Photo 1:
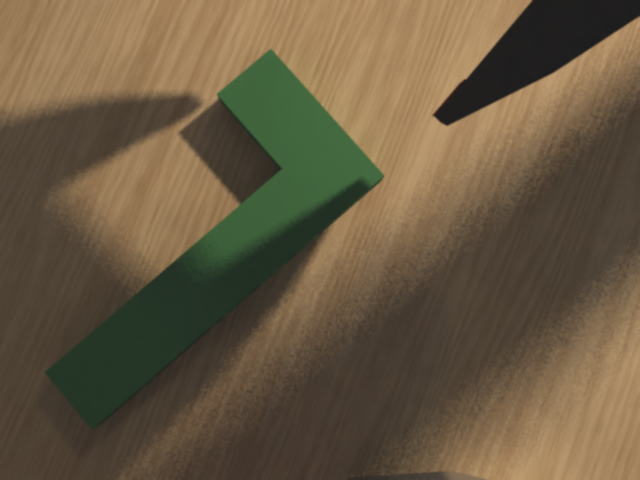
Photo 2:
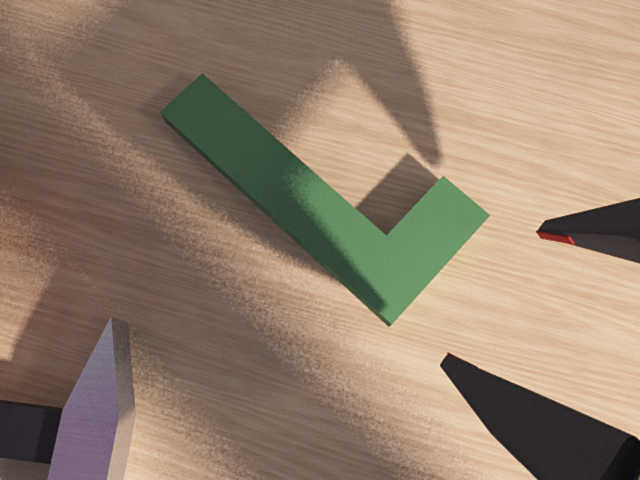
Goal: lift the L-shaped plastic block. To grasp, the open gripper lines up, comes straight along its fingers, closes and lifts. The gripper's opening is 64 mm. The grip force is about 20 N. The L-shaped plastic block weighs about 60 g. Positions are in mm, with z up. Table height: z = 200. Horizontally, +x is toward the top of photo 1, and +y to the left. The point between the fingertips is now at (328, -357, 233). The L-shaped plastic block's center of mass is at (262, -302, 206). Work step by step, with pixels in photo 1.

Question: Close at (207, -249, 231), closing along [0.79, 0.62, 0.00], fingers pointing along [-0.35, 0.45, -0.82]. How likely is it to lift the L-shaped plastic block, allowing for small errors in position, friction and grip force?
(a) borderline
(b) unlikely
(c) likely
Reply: Open fingertips: (18, 314) and (124, 457)
Their height above the table: 31 mm
Way in: clear.
Between the pads: nothing. They close 22 mm short of it.
Answer: b
